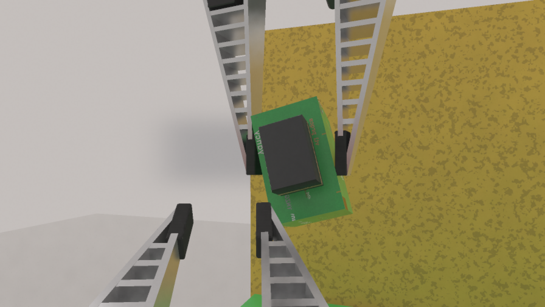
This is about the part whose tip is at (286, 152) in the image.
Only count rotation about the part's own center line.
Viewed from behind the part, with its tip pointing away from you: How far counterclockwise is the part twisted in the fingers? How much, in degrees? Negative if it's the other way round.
-16
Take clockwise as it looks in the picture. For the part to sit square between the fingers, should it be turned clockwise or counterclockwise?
Clockwise
